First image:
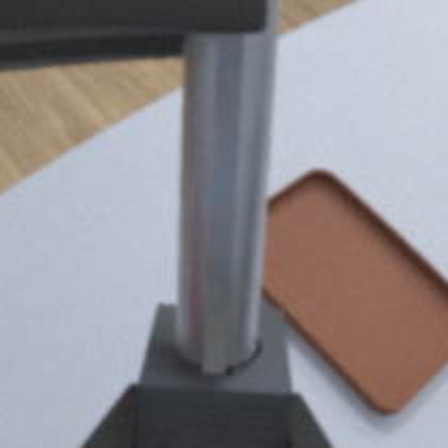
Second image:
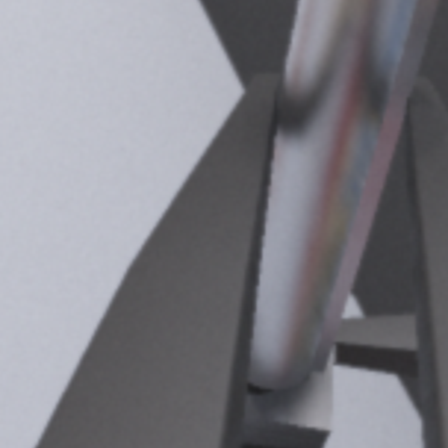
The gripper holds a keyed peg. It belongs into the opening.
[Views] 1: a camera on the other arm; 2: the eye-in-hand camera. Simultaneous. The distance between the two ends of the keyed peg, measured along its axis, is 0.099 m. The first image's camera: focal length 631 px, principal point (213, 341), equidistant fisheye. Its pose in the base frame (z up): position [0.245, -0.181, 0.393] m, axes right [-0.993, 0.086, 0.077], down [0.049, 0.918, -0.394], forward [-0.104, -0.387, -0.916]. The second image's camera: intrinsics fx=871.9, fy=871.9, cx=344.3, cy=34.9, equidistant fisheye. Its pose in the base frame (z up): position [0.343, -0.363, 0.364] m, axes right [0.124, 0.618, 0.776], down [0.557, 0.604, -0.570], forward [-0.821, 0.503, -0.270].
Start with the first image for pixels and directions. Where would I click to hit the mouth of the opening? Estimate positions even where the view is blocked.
(218, 343)
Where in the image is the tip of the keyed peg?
(215, 348)
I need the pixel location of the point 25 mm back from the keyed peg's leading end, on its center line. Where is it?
(220, 245)
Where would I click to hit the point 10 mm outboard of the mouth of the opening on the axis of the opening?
(220, 305)
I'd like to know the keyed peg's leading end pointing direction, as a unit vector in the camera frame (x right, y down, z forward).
[-0.04, 0.89, 0.46]
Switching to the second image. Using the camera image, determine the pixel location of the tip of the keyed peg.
(271, 358)
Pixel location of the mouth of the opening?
(249, 356)
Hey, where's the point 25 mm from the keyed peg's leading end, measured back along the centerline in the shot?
(289, 285)
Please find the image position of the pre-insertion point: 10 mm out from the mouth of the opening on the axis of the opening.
(257, 329)
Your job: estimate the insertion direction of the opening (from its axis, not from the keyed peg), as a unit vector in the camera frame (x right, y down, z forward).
[-0.25, 0.84, 0.49]
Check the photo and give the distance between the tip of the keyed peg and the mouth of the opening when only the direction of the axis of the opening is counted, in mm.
1.4
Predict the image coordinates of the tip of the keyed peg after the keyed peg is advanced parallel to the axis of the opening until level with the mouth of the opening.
(270, 362)
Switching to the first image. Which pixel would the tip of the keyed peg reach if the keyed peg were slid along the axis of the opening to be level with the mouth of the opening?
(215, 353)
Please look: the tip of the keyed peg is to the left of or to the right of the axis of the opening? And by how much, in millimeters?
0.5 mm left
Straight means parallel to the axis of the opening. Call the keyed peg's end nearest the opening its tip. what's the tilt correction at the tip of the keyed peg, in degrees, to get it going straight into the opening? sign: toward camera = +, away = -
-3°
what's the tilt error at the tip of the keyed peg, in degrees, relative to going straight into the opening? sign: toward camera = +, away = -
+3°
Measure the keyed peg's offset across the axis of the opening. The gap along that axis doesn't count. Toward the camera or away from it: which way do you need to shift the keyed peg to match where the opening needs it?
Away
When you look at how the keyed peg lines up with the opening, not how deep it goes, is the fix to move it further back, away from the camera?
Yes
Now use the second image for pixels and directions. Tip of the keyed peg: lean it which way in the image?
Left
